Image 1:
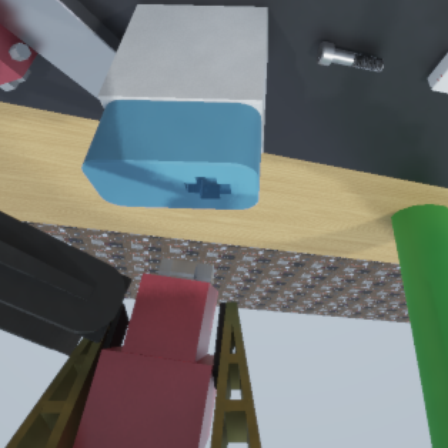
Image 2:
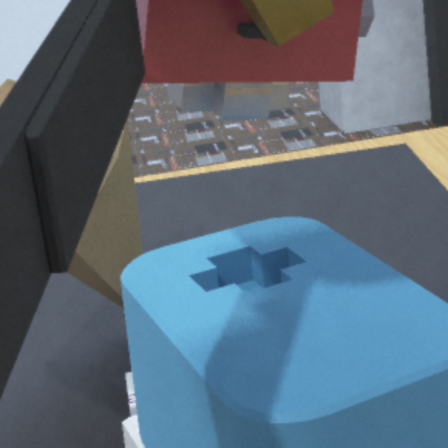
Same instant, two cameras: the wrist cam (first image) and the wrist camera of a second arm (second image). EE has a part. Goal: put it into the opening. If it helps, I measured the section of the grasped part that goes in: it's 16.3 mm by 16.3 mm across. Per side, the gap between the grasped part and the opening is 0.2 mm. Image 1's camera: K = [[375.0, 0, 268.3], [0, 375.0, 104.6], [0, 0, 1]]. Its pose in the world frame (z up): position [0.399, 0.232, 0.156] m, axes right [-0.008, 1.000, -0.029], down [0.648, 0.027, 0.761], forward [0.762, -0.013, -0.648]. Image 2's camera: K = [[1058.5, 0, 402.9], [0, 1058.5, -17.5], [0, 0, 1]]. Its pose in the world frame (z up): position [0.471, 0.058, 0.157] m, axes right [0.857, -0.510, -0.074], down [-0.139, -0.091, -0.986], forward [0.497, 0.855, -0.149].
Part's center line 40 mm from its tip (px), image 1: (154, 422)
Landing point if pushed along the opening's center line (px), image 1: (201, 186)
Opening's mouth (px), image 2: (248, 268)

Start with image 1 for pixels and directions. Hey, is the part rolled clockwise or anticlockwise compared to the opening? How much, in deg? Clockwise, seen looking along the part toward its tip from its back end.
Clockwise, 2°
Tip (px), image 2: (226, 104)

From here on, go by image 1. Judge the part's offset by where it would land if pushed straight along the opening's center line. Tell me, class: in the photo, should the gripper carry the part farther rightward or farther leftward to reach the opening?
It should carry it farther rightward.

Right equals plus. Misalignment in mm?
-2.5 mm
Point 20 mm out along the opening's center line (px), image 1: (200, 242)
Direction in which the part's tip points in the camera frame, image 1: [0.12, -0.85, 0.51]

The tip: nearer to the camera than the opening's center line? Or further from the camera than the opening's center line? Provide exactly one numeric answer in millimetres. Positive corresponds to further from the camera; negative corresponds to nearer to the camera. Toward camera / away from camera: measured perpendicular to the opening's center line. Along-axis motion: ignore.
-1.1

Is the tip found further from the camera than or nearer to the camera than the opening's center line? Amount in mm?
Nearer, 1.1 mm
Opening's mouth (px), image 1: (208, 188)
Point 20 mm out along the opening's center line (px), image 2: (235, 145)
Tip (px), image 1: (189, 263)

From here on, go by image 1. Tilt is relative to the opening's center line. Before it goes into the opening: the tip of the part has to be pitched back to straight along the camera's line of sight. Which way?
Away from the lens

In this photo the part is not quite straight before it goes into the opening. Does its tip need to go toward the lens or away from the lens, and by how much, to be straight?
Away from the lens, 11°

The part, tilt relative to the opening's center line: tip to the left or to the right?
Right
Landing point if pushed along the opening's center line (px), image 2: (244, 276)

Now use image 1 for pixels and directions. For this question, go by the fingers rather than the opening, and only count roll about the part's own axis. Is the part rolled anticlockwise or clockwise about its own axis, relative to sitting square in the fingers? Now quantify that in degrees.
Clockwise, 2°
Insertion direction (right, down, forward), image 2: [0.07, 0.99, 0.15]
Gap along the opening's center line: 27.3 mm
